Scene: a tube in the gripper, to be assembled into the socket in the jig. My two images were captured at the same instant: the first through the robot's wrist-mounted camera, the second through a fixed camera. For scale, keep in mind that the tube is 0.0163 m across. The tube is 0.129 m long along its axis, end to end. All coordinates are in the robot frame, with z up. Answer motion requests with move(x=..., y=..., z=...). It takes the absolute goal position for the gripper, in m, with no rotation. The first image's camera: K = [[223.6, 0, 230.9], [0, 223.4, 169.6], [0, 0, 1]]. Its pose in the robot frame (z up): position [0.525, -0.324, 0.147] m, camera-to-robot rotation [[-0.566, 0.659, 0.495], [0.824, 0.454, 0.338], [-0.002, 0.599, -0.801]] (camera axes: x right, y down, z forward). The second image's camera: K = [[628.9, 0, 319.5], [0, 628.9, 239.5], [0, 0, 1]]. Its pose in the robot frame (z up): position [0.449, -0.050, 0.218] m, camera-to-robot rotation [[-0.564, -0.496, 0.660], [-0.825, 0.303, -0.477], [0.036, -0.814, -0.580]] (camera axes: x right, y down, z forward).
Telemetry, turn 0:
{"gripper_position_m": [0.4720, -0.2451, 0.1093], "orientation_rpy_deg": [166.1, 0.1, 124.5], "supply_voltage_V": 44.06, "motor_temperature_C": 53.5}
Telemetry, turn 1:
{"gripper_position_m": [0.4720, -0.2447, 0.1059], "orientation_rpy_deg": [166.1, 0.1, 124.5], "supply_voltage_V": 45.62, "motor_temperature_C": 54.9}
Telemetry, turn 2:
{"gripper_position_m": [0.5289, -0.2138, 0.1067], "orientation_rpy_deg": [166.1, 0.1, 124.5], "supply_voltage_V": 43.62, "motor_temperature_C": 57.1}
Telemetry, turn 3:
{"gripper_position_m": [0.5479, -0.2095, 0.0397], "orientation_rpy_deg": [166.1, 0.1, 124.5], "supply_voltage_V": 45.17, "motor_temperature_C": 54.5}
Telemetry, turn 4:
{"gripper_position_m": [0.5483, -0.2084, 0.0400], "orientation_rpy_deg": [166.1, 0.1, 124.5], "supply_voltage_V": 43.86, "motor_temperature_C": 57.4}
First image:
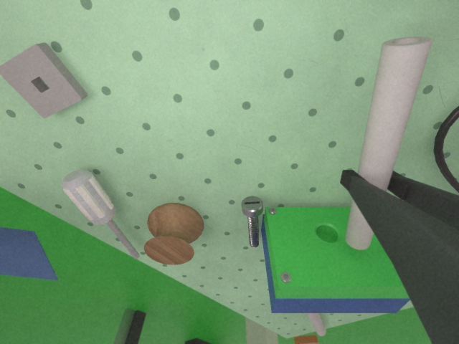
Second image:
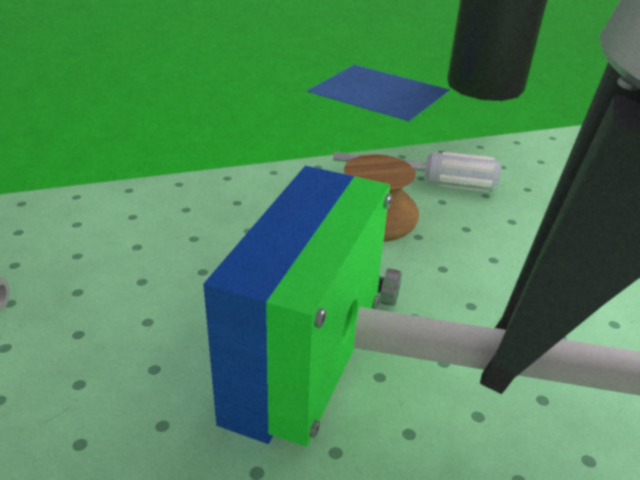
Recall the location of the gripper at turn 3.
[0.5479, -0.2095, 0.0397]
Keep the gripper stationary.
move(x=0.5483, y=-0.2084, z=0.0400)
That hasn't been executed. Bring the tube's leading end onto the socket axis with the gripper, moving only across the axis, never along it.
move(x=0.5571, y=-0.2212, z=0.0273)
